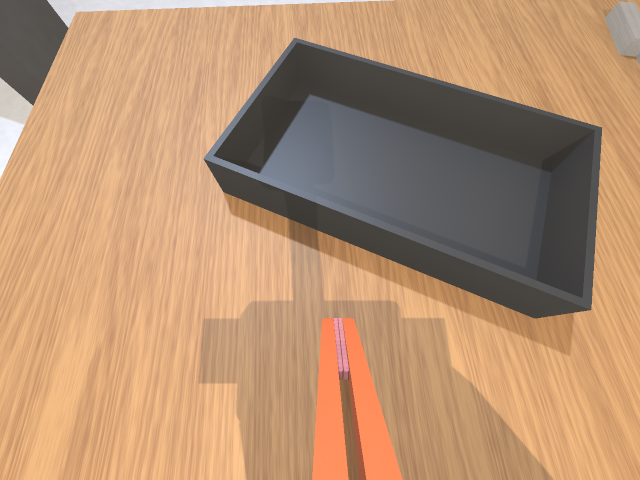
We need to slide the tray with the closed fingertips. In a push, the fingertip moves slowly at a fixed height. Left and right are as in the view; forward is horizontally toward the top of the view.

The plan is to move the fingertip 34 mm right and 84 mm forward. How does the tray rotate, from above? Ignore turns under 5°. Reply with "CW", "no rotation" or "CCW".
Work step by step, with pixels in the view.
The push goes from (337, 321) to (387, 187).
In the view, it goes mostly up.
The center of mass is at (397, 168).
The push's line passes through the center of mass.
Pushing up, through the center of mass, slides it with almost no turn.
Answer: no rotation

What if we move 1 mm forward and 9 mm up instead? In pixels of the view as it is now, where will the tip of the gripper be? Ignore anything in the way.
(338, 317)

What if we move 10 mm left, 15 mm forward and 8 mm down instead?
(318, 295)
